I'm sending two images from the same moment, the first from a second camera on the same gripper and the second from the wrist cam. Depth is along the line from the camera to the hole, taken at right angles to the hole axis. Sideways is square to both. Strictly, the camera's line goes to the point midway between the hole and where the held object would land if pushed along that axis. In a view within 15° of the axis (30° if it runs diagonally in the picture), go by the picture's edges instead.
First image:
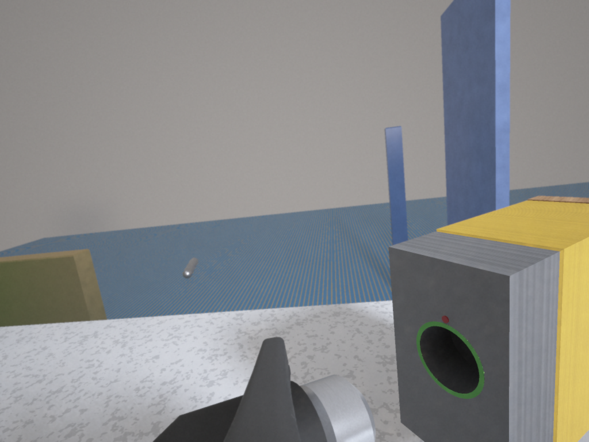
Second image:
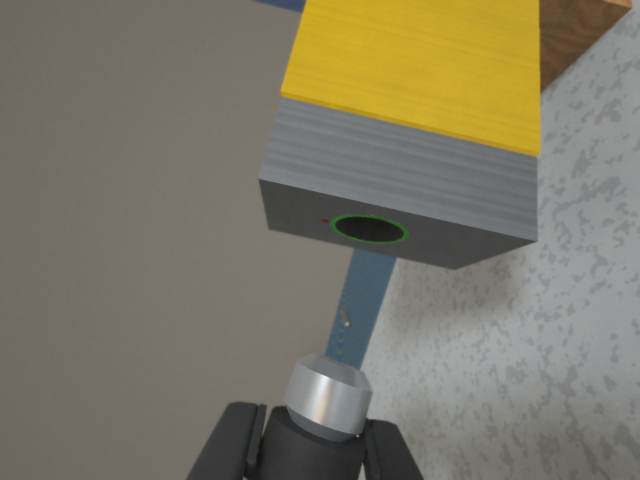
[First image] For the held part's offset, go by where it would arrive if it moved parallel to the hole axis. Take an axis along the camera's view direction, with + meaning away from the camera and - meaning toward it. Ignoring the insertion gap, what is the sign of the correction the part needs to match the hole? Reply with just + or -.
+
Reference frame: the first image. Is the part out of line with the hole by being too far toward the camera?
Yes
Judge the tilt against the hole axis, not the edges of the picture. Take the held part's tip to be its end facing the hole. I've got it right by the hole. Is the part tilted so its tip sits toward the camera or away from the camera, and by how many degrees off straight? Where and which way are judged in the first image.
Tip away from the camera, 6°
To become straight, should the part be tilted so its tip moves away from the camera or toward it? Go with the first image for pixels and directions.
It should be tilted so its tip moves toward the camera.
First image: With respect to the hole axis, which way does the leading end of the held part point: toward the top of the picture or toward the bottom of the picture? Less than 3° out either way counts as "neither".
Down
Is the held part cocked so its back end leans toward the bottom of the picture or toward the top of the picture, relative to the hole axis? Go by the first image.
Up
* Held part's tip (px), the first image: [355, 414]
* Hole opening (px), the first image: [447, 359]
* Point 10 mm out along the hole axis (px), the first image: [422, 373]
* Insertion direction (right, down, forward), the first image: [0.86, -0.20, 0.47]
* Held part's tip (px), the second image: [338, 363]
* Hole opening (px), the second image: [368, 230]
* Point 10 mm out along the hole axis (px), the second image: [363, 265]
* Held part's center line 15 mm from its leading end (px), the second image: [316, 431]
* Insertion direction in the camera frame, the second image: [0.19, -0.94, 0.29]
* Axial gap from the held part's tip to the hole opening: 34.8 mm
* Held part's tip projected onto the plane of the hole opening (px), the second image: [361, 225]
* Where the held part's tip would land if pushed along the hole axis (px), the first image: [455, 354]
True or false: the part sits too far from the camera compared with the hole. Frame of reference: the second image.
False
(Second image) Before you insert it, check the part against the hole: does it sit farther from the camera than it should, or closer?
Closer
